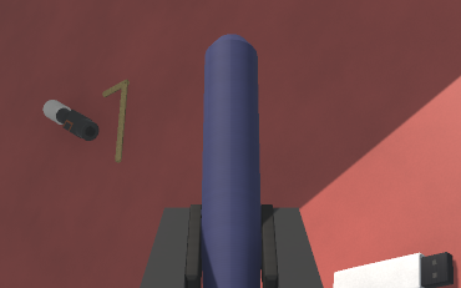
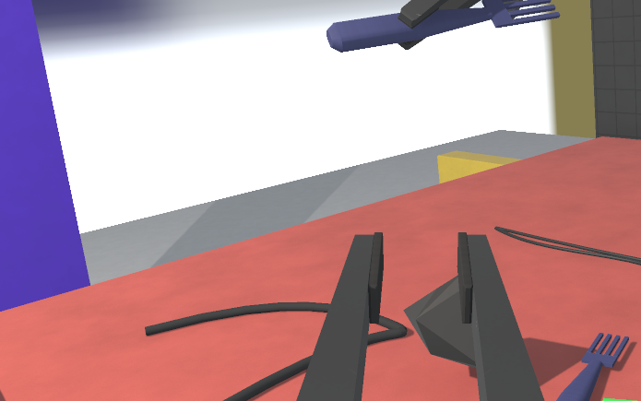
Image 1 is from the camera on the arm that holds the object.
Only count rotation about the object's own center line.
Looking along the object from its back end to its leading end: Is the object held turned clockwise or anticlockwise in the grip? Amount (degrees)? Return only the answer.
1.4° anticlockwise
